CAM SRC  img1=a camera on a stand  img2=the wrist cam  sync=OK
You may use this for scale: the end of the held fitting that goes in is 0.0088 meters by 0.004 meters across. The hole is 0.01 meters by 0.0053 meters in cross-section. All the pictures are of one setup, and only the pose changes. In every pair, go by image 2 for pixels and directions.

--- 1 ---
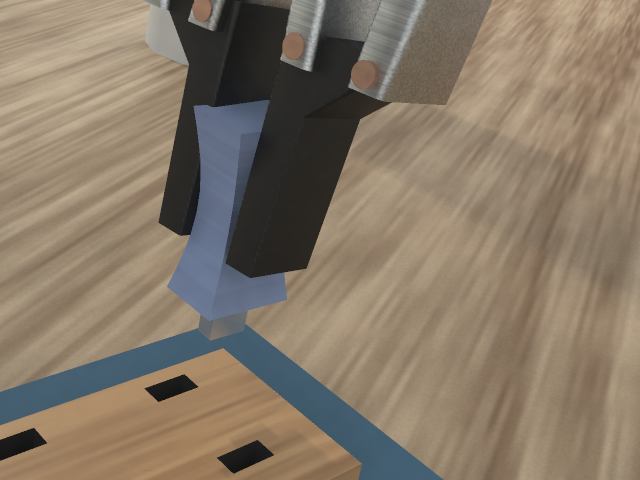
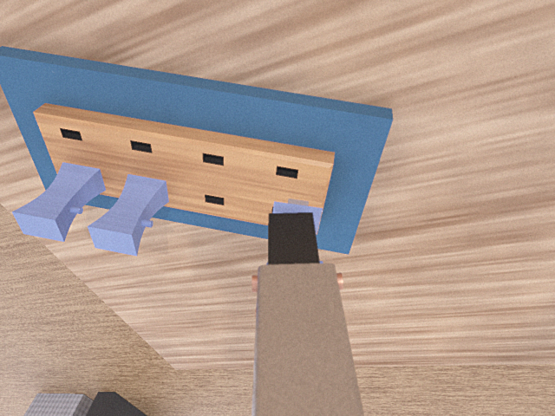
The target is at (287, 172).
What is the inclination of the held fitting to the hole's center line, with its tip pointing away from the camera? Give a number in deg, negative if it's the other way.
0
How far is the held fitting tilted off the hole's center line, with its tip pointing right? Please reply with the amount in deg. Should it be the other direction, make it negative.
-3
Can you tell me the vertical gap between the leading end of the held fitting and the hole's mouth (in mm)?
14

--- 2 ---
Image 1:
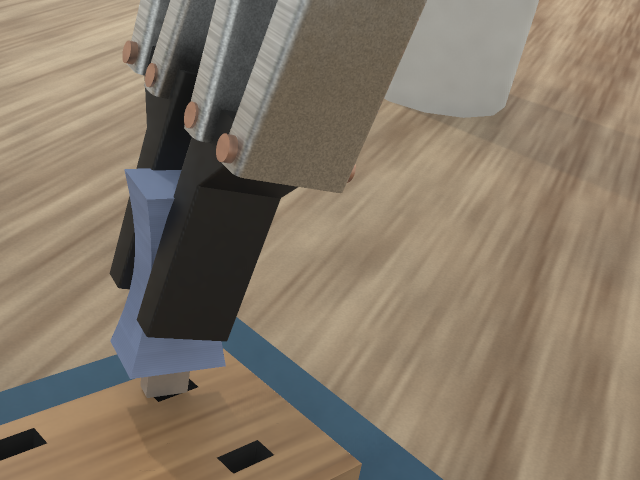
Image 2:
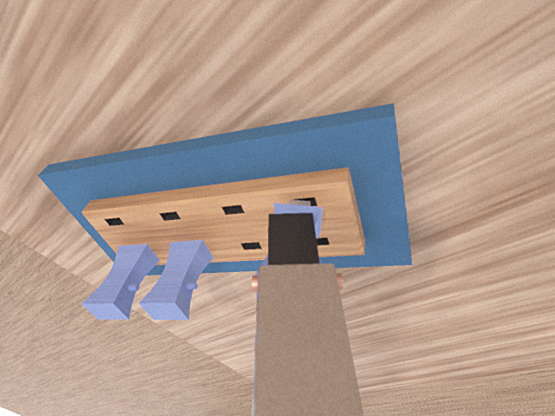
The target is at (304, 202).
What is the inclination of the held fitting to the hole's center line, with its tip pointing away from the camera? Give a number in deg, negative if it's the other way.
2
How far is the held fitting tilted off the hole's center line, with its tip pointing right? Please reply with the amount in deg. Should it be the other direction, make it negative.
-1
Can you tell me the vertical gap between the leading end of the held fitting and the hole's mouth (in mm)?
0

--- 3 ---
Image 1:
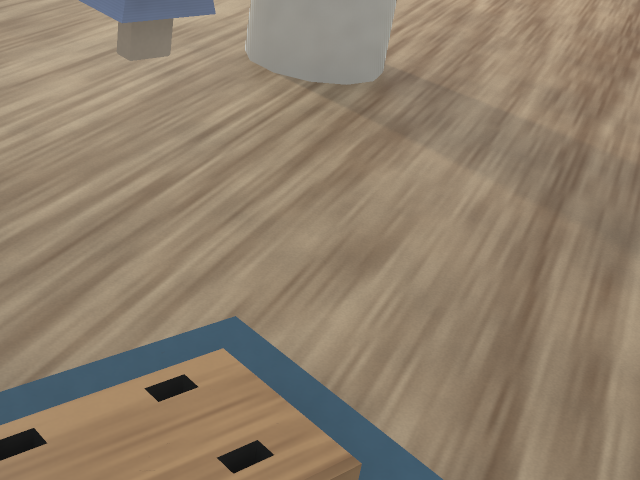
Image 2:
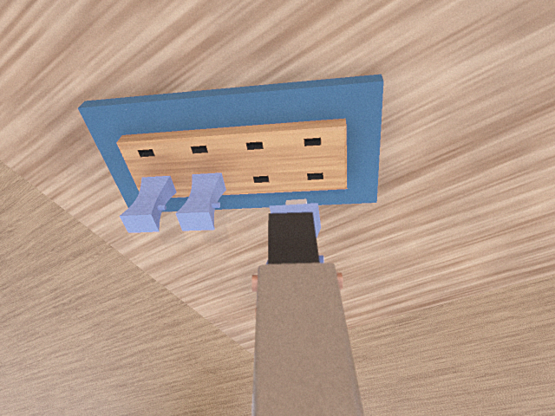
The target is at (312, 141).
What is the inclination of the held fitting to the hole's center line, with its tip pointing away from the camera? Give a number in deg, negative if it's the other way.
-1
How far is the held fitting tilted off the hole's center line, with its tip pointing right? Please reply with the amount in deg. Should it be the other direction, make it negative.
1
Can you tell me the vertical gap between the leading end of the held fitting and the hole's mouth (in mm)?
68

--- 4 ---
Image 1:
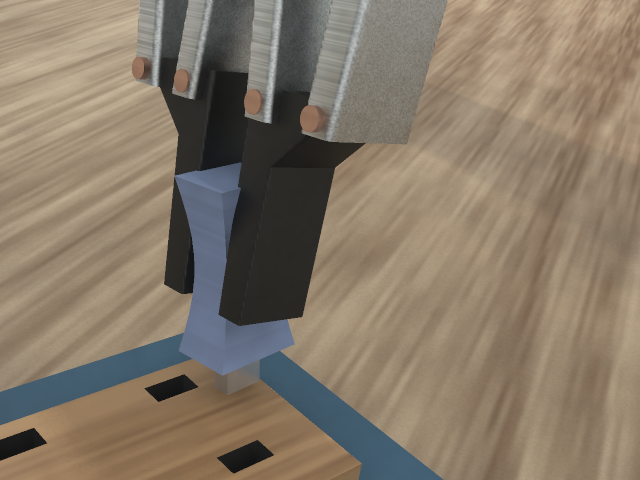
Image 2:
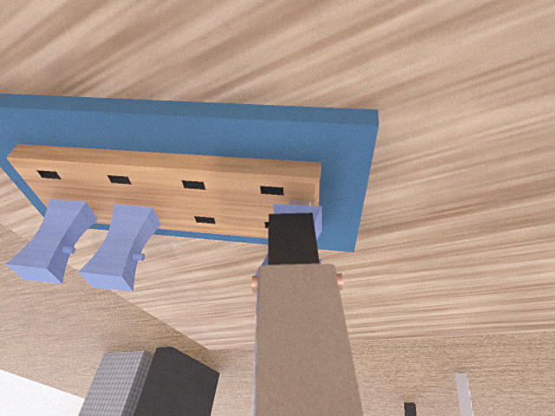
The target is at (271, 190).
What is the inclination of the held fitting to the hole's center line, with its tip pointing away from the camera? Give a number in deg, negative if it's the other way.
9
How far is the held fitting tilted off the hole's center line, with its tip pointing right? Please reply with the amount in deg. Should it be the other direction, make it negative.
3
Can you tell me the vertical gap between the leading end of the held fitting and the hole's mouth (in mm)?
1
